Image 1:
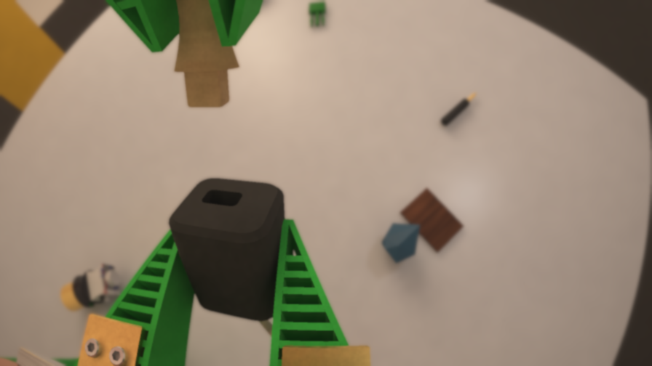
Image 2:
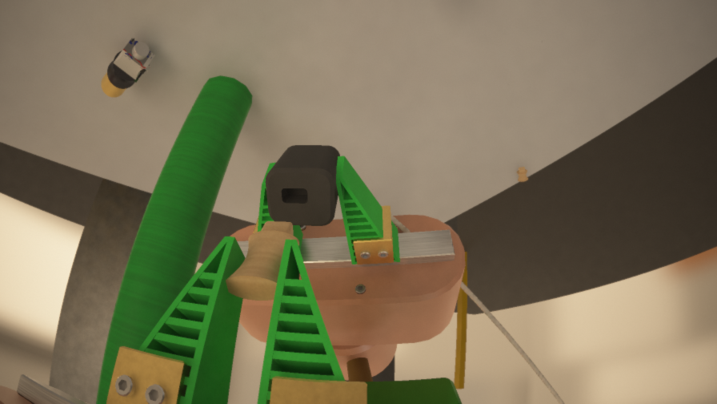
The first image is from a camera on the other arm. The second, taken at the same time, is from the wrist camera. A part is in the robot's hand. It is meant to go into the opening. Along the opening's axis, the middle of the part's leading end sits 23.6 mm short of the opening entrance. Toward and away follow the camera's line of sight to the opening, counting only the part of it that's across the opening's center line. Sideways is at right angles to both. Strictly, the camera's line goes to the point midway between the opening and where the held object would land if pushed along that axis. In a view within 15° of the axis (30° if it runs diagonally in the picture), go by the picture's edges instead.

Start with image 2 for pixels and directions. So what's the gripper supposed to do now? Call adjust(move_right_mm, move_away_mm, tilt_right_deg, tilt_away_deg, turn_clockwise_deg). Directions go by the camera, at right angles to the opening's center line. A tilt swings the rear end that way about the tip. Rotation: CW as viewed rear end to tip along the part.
adjust(0.0, 0.0, 0, 0, 0)
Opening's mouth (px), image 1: [221, 197]
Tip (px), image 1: [208, 104]
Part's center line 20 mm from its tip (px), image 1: [202, 8]
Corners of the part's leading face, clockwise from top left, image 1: [187, 107], [197, 101], [230, 101], [221, 107]
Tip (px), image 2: [279, 228]
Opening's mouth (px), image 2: [294, 195]
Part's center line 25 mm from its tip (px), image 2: [256, 280]
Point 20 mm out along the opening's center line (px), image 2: [282, 222]
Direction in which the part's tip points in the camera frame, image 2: [0.02, -0.43, 0.90]
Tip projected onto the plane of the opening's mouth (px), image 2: [294, 195]
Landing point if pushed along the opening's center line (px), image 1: [221, 197]
